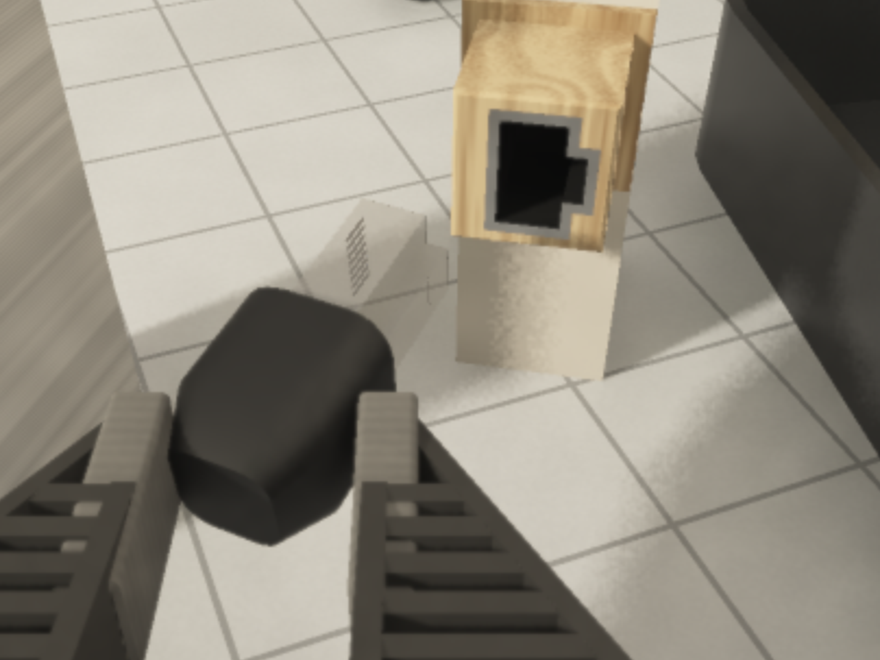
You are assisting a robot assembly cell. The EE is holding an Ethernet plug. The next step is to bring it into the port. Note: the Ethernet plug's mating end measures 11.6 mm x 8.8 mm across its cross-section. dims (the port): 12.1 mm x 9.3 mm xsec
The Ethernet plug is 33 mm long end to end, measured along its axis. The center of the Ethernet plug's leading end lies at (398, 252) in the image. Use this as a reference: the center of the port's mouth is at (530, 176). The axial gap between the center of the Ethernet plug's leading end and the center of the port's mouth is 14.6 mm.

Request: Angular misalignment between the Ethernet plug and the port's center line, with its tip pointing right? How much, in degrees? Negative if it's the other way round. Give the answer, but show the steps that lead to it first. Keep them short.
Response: Tip at (398, 252)
30 mm back along its center line: (241, 475)
If it were straight, that would be at (317, 471)
The difference has a component of 75.8 px left
At about 12.26 px/mm, that's 75.8 / 12.26 = 6.2 mm
Its rear end leans asin(6.2 / 30) = 12° that way, so its tip points right
Answer: 12

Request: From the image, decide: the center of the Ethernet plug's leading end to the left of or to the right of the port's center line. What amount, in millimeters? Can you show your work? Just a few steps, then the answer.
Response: Tip at (398, 252), port at (530, 176)
Gap along the axis ≈ 14.6 mm
Pushed straight in, it lands at (427, 172)
Its miss has a component of 99.3 px left
Scale that way ≈ 9.5 px/mm
Offset = 99.3 / 9.5 = 10.5 mm
Answer: left, 10.5 mm

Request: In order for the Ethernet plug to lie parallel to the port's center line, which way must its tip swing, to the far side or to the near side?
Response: far side

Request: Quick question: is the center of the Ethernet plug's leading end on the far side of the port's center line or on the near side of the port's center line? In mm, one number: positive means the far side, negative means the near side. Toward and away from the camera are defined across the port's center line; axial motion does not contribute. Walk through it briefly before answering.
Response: Tip at (398, 252), port at (530, 176)
Gap along the axis ≈ 14.6 mm
Pushed straight in, it lands at (427, 172)
Its miss has a component of 27.5 px to the far side
Scale that way ≈ 8.28 px/mm
Offset = 27.5 / 8.28 = 3.3 mm
Answer: 3.3
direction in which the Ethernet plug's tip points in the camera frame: [0.43, -0.73, 0.53]
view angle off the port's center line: 32°
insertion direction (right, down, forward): [0.21, -0.72, 0.66]
